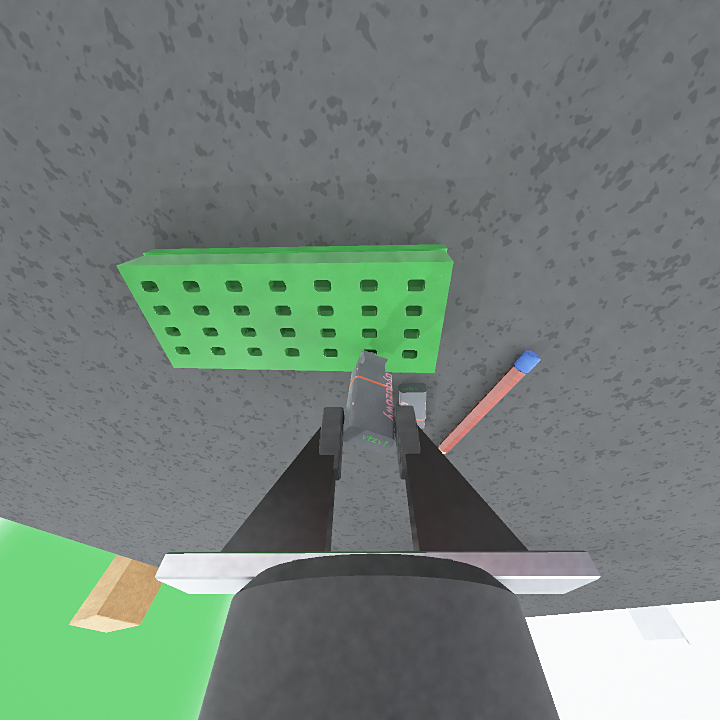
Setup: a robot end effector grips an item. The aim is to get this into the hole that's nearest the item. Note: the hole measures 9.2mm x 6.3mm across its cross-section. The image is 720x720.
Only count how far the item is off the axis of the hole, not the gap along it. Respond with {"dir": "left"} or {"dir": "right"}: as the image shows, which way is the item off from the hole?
{"dir": "right"}

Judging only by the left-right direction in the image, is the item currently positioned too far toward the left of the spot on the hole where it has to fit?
No

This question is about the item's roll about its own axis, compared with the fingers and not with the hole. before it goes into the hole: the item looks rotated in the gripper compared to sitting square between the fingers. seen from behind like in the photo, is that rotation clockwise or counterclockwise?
clockwise

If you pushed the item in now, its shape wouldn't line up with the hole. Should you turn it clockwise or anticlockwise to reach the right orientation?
Turn it anticlockwise.

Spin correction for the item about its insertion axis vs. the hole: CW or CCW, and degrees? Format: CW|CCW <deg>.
CCW 23

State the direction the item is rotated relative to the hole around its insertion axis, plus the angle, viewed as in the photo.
clockwise, 23°
